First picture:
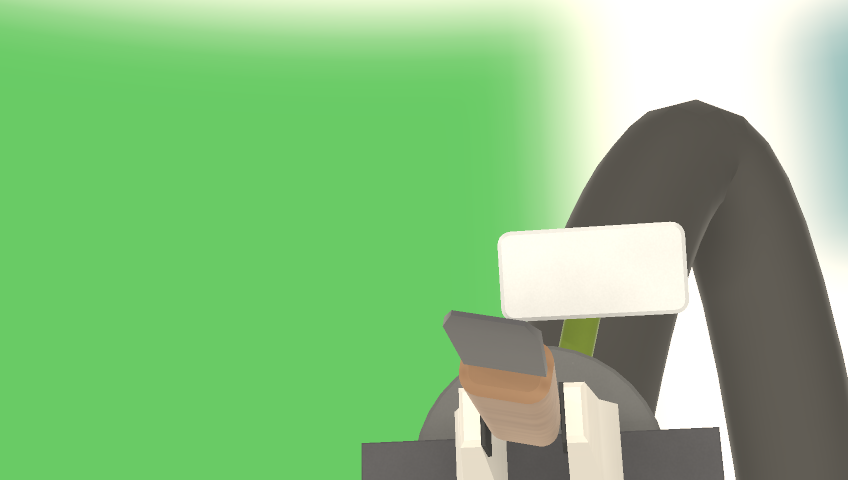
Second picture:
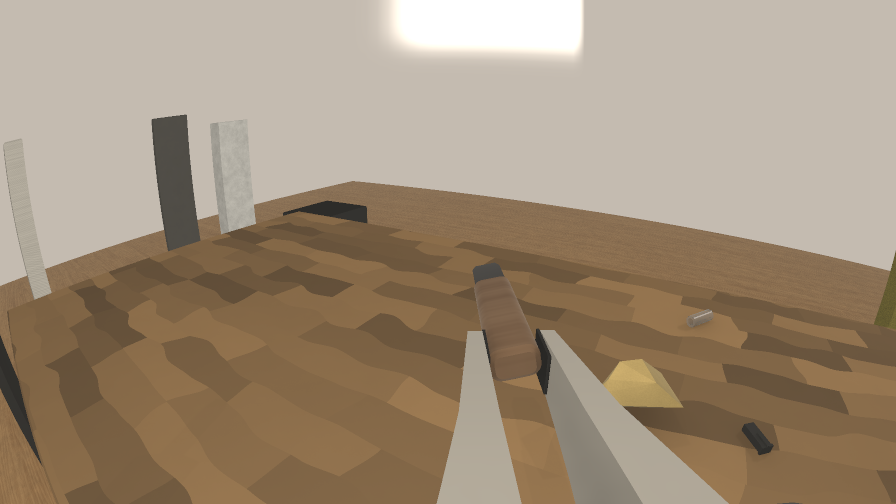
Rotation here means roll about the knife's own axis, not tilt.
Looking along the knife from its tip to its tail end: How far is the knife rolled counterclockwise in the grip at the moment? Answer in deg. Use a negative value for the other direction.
-12
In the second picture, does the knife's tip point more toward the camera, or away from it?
Away
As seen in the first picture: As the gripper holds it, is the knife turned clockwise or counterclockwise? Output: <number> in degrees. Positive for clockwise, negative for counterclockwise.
12
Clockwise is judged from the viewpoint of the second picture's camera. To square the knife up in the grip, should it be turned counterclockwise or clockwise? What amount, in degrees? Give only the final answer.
Clockwise, 12°
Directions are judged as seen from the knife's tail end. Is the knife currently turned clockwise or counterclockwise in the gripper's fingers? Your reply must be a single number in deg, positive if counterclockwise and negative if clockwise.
12
